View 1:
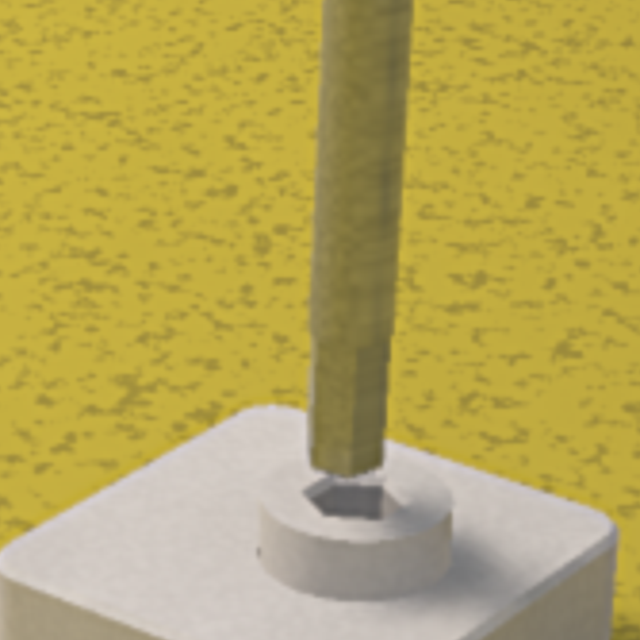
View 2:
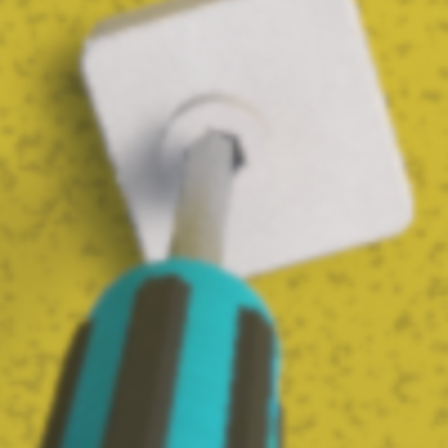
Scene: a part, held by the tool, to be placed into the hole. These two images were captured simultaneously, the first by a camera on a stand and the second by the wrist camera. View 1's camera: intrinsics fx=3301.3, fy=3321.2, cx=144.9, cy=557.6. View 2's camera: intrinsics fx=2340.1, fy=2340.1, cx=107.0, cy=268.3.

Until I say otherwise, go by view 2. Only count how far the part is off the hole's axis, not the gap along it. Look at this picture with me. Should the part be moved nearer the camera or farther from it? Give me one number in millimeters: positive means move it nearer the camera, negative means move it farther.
-1 mm
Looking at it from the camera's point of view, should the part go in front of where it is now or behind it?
behind
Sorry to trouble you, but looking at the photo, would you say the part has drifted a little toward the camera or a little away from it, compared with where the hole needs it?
toward
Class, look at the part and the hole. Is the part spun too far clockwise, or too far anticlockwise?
clockwise
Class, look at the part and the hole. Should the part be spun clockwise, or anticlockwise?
anticlockwise
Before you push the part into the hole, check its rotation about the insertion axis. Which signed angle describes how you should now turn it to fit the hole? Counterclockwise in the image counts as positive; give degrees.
+18°
